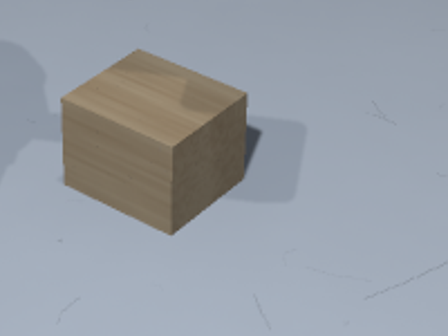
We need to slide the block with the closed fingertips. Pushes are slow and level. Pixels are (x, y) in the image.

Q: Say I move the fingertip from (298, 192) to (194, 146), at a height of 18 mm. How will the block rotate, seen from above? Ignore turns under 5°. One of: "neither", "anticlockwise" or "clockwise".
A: anticlockwise
